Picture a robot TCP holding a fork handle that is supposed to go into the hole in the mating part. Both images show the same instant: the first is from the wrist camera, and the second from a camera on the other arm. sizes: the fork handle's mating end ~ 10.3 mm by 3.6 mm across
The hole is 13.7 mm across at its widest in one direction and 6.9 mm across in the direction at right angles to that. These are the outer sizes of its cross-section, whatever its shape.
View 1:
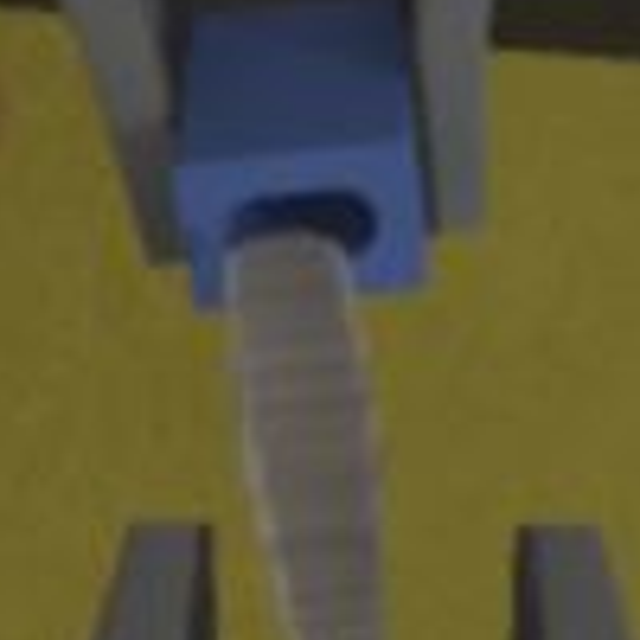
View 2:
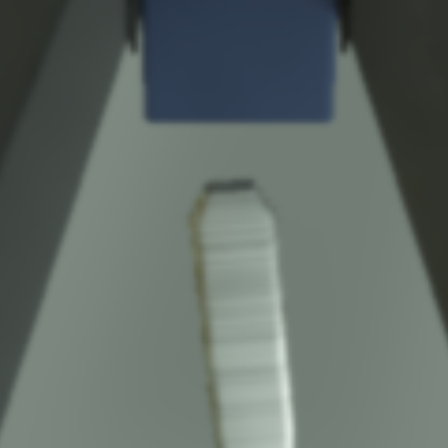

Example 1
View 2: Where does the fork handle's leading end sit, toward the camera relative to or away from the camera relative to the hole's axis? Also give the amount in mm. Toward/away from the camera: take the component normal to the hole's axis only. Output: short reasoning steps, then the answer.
View 2: leading end at (229, 186), hole at (238, 84)
View 1: leading end at (281, 245), hole at (301, 228)
Let g be the gap along the axis, d the offset away from view 2's camera, and s the offset to the right in view 2
s ≈ -1.1 mm
In view 2 it looks 11.5 mm out along the axis: 0.82 g - 0.58 d = 11.5
In view 1 it looks 1.5 mm out along the axis: 0.42 g + 0.9 d - 0.13 s = 1.5
Solving: g = 11.3 mm, d = -3.8 mm
Final answer: toward, 3.8 mm
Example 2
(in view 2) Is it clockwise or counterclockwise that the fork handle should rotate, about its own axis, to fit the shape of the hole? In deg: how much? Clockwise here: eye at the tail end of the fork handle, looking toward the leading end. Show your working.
Across its leading end, its midline runs from (203, 188) to (256, 183)
Matched to the hole, that would run from (203, 187) to (256, 184)
So it's rolled about 2° clockwise
Final answer: counterclockwise, 2 degrees
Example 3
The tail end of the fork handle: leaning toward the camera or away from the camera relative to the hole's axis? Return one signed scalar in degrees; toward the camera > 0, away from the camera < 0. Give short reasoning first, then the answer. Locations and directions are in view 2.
Leading end at (229, 186)
30 mm back along its center line: (249, 381)
If it were straight, that would be at (230, 381)
The difference has a component of 1.1 px toward the camera
At about 6.02 px/mm, that's 1.1 / 6.02 = 0.2 mm
Its tail end leans asin(0.2 / 30) = 0° that way
Final answer: 0
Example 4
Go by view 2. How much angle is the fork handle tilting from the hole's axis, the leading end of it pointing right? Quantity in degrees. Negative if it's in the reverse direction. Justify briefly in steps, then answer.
Leading end at (229, 186)
30 mm back along its center line: (249, 381)
If it were straight, that would be at (230, 381)
The difference has a component of 18.9 px right
At about 8.13 px/mm, that's 18.9 / 8.13 = 2.3 mm
Its tail end leans asin(2.3 / 30) = 4° that way, so its leading end points left
Final answer: -4
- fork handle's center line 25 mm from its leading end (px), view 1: (300, 380)
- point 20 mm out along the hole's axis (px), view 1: (298, 331)
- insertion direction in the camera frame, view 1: [0.00, -0.53, 0.85]
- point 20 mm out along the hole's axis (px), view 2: (238, 223)
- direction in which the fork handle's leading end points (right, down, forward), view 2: [-0.08, -0.90, -0.44]
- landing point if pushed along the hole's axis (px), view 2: (229, 104)
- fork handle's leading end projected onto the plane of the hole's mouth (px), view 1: (283, 189)
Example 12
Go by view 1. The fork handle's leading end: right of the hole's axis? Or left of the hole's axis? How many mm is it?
left, 1.7 mm
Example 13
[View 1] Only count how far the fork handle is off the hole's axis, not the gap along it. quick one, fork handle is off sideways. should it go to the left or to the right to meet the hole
to the right
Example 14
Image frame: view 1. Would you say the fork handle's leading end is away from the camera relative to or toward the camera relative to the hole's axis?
toward
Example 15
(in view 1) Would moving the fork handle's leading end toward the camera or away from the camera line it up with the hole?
away
